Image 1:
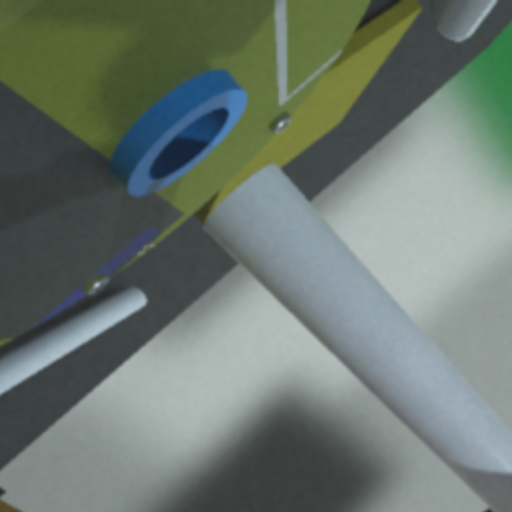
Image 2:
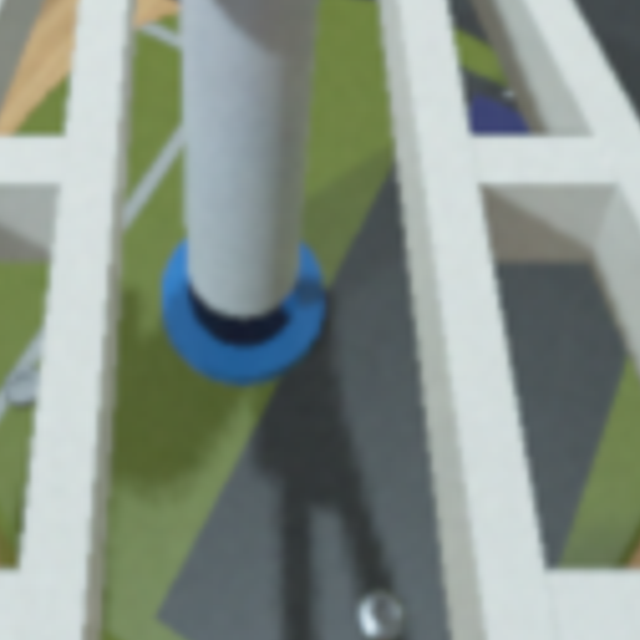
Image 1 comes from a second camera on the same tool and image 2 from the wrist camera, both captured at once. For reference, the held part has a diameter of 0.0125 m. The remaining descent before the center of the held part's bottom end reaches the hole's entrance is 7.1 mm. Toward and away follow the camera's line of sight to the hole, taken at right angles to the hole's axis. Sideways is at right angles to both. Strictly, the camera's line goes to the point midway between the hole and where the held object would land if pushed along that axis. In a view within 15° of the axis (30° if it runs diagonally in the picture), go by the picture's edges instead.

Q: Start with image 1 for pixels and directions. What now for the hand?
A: It's lined up and straight, so guide it straight in.
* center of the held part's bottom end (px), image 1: [240, 196]
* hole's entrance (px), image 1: [189, 144]
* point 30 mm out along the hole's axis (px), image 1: [370, 334]
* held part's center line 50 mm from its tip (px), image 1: [482, 452]
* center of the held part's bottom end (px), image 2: [243, 260]
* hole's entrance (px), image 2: [243, 291]
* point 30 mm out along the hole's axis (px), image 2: [246, 145]
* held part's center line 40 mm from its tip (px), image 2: [248, 42]
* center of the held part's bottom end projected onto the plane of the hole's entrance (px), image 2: [242, 291]
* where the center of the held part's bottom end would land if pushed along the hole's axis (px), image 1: [190, 144]
